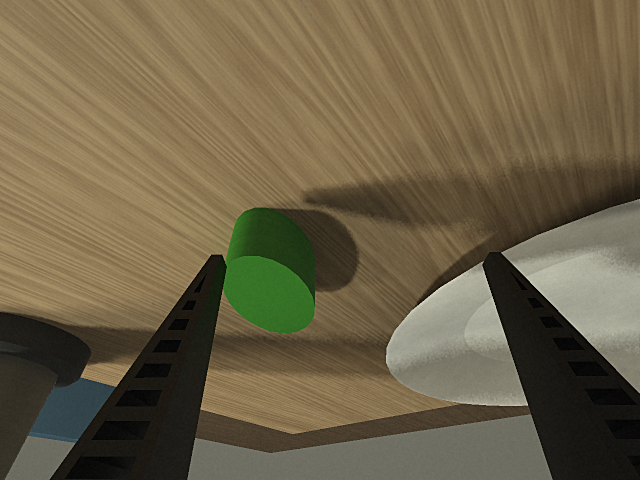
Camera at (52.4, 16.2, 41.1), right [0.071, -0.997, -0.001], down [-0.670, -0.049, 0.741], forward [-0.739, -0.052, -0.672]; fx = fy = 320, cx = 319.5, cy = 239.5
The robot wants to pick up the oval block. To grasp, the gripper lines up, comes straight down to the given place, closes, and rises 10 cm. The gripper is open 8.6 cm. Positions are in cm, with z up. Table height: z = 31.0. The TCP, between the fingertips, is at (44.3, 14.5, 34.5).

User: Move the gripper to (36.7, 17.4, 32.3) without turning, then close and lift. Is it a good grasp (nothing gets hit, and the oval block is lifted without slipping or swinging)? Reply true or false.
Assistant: false
